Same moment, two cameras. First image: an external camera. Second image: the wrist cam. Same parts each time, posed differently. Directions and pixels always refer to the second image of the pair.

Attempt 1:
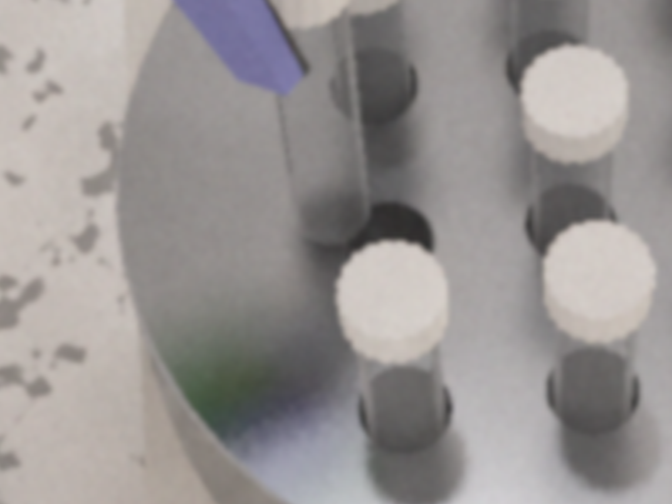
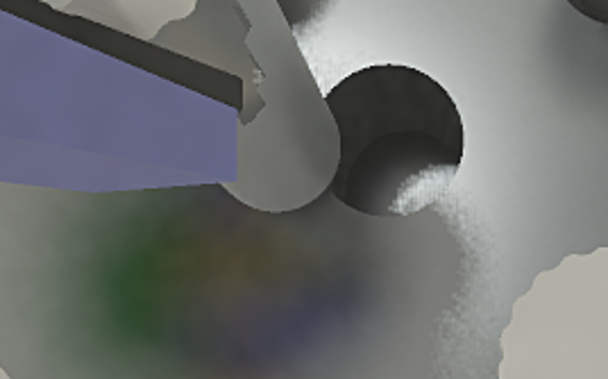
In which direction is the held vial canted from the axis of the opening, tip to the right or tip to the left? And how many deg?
0°

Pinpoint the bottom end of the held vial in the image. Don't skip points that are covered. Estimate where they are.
x=277, y=149

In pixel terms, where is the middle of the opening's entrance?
x=387, y=140

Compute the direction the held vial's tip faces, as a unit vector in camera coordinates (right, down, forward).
[0.03, 0.01, 1.00]

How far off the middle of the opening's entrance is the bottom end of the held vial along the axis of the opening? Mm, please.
1.3 mm

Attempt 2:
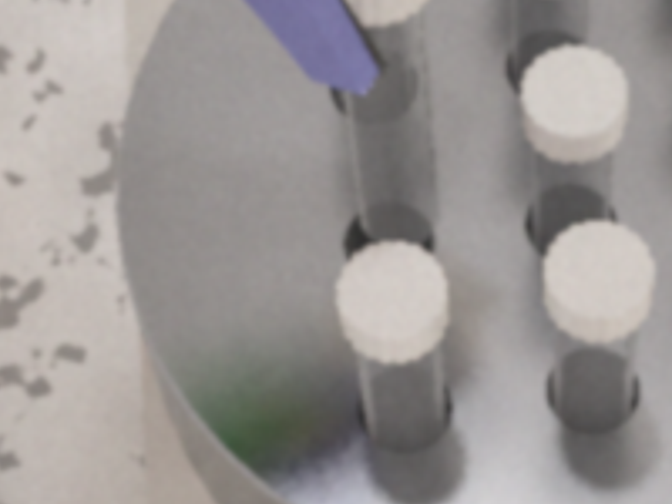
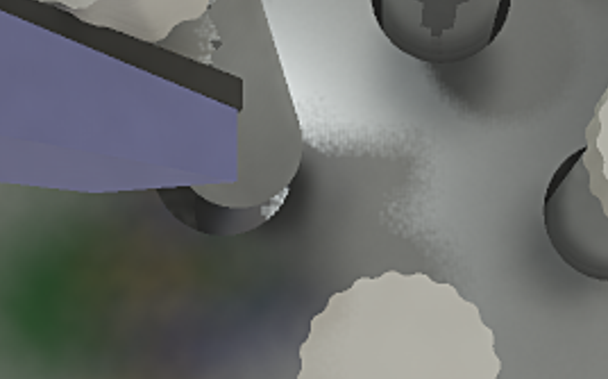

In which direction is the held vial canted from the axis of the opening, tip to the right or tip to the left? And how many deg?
0°

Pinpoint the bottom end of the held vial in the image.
x=238, y=144

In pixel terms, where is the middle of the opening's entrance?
x=222, y=164

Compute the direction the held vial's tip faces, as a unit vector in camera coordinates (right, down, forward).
[-0.03, 0.00, 1.00]

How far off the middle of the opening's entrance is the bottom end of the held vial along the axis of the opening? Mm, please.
14.3 mm

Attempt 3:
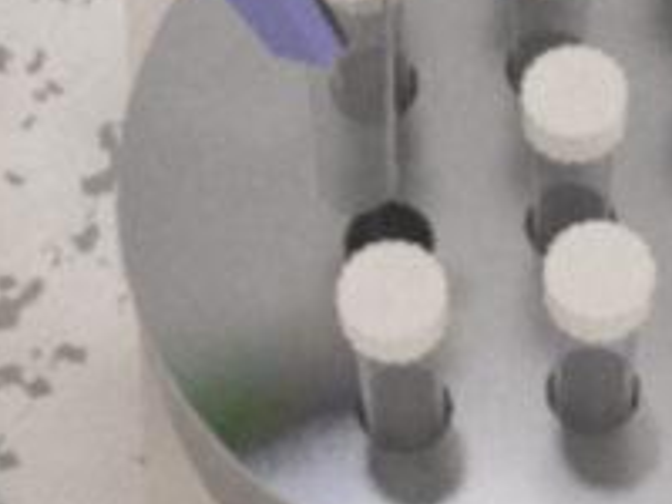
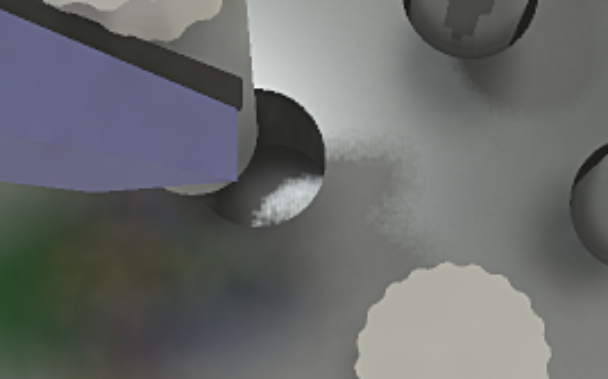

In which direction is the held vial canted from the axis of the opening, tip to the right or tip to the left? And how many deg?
3° left

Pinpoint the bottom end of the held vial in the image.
x=192, y=131

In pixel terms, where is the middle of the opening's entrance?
x=256, y=157

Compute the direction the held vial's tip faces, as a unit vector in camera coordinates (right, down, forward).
[-0.10, -0.02, 0.99]

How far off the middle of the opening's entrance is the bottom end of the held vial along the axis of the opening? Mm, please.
18.2 mm
